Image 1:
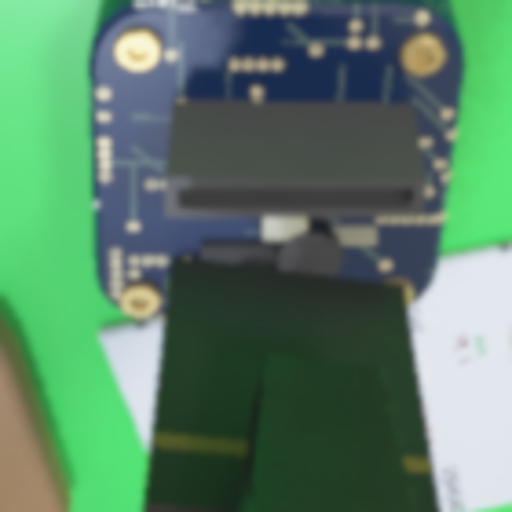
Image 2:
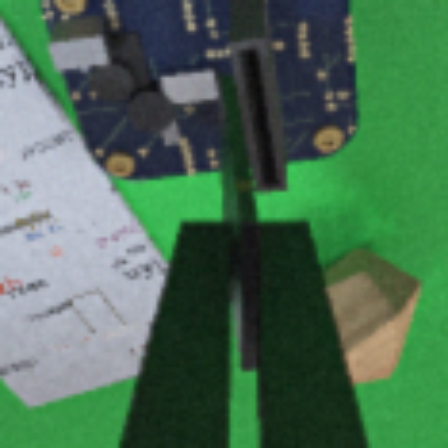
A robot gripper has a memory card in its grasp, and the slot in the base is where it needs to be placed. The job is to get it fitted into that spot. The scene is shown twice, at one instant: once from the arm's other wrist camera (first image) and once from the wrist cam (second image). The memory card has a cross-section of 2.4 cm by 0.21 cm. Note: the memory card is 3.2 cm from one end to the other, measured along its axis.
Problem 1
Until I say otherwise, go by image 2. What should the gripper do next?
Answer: Tilt the memory card's back end 5° left, pivoting on its leading end. Turn it 9° counterclockwise, as seen from its back end. Move the memory card 0.48 cm right. Then slide it straight in.
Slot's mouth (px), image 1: (296, 198)
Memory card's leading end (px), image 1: (288, 277)
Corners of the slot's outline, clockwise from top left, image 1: (177, 187), (413, 188), (411, 208), (177, 207)
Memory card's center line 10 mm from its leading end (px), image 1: (290, 343)
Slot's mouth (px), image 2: (260, 121)
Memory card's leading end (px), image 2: (227, 148)
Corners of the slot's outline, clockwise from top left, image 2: (239, 49), (257, 47), (279, 185), (262, 186)
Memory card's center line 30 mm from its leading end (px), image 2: (248, 291)
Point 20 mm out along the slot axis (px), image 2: (262, 207)
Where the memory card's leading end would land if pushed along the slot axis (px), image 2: (228, 120)
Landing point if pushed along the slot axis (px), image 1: (287, 232)
